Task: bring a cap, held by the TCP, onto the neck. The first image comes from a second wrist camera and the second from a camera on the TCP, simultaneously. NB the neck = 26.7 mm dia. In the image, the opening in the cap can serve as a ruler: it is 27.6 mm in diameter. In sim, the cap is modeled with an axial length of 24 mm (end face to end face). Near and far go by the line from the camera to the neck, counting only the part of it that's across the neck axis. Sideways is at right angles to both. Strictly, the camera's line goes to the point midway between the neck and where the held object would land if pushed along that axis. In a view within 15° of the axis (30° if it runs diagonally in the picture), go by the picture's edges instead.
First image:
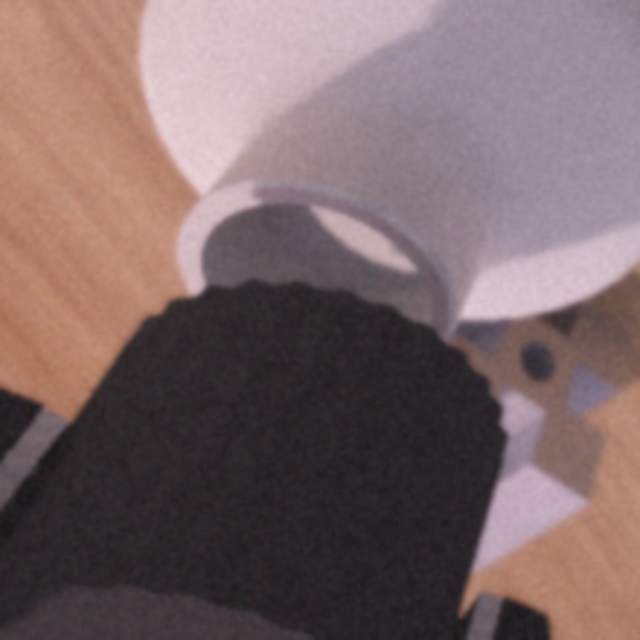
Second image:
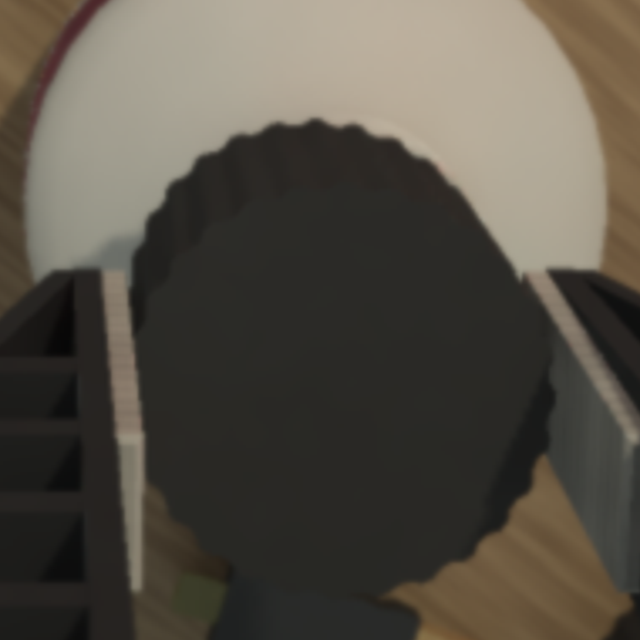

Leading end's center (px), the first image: [316, 415]
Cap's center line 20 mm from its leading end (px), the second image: [334, 374]
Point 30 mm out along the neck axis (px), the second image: [413, 366]
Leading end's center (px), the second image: [311, 300]
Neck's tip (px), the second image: [354, 269]
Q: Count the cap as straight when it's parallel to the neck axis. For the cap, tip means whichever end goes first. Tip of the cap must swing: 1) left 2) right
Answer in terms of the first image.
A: 2
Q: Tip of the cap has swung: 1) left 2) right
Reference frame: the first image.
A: 1
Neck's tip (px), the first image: [316, 290]
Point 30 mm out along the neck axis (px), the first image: [121, 613]
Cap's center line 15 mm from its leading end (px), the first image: [235, 589]
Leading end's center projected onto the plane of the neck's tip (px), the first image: [370, 316]
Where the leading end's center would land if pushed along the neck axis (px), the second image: [295, 269]
